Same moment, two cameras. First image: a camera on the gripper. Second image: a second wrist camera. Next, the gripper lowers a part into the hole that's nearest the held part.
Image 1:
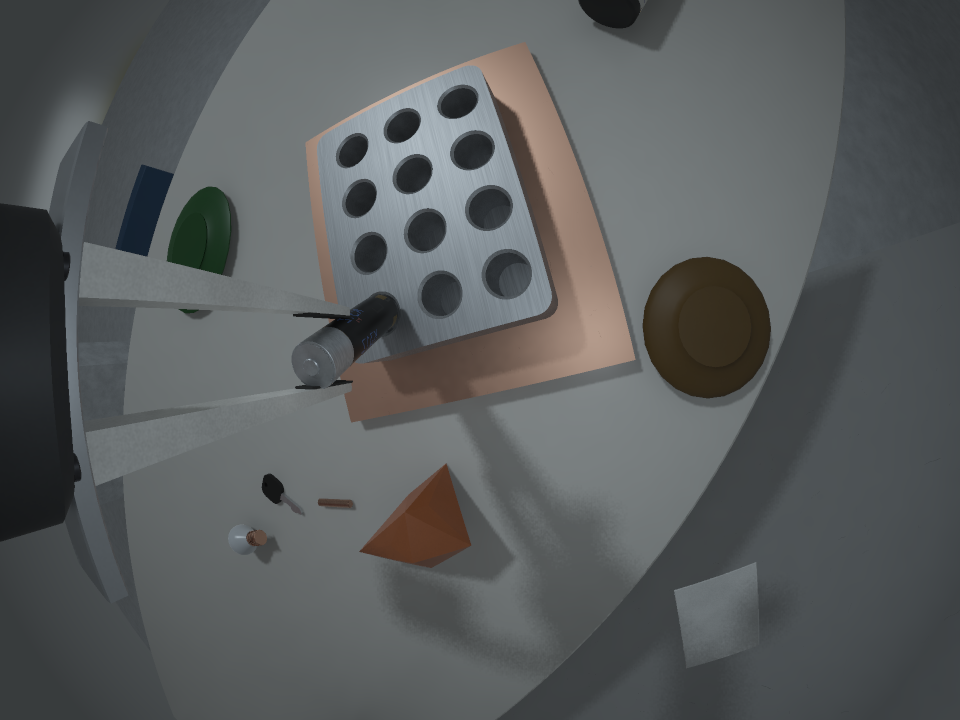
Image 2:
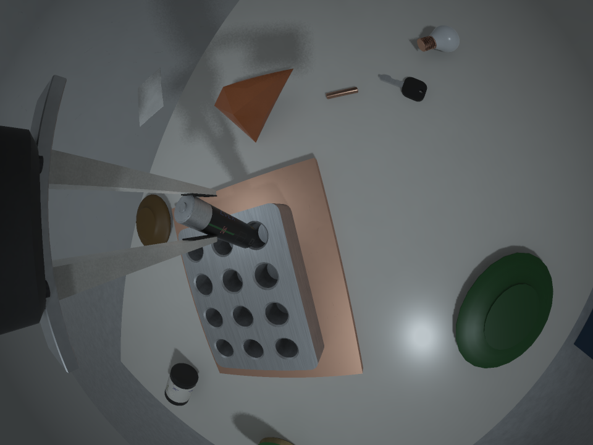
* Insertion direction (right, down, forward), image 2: [0.29, -0.05, 0.95]
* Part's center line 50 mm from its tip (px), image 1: (332, 350)
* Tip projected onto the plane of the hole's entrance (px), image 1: (387, 312)
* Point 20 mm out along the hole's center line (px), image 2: (242, 238)
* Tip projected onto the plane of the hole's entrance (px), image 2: (250, 236)
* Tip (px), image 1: (380, 312)
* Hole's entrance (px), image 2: (255, 235)
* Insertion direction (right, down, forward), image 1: [0.29, -0.05, 0.95]
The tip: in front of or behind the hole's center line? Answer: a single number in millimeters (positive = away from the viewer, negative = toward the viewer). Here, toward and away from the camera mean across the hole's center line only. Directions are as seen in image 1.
-3.8
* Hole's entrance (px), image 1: (380, 314)
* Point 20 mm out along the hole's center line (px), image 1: (358, 311)
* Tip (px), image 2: (246, 236)
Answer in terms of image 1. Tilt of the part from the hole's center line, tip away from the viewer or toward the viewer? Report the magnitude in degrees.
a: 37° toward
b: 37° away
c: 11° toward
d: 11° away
d
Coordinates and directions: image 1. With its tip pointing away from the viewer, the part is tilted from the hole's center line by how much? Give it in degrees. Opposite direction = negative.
11
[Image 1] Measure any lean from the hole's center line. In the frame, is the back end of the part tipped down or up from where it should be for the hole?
down
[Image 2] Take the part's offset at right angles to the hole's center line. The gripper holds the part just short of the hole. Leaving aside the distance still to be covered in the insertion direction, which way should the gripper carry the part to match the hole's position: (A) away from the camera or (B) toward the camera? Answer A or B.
B
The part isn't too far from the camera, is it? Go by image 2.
Yes, it is.
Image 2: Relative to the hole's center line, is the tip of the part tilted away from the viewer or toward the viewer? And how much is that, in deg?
Toward, 3°
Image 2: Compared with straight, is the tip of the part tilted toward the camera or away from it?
The tip is tilted 3° toward the camera.
